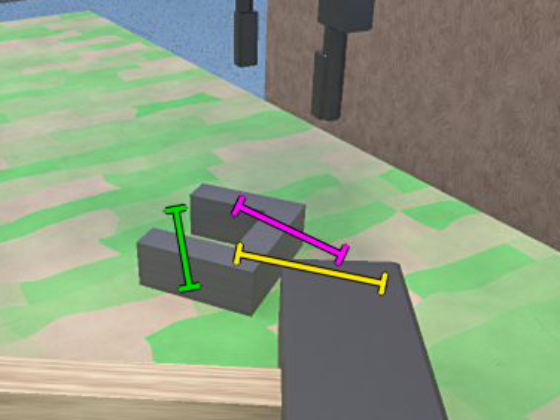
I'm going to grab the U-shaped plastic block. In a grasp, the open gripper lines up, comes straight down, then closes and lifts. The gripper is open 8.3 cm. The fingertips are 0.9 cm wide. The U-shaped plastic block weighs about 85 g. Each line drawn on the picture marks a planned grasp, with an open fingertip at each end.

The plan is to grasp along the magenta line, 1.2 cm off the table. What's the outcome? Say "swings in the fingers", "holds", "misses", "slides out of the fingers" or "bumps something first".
slides out of the fingers
